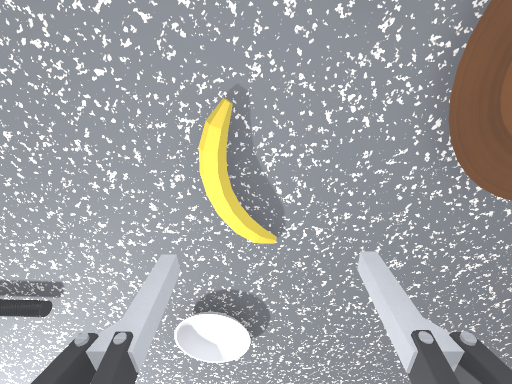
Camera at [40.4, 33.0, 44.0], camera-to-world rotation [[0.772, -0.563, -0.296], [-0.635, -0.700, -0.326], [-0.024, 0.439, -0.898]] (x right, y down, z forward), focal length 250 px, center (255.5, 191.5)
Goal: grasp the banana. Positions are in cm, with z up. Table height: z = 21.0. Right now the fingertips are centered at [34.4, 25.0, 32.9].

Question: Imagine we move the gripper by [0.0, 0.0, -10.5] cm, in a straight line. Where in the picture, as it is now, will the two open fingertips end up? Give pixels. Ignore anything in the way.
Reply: [211, 187] and [320, 184]

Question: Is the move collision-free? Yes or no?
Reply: No
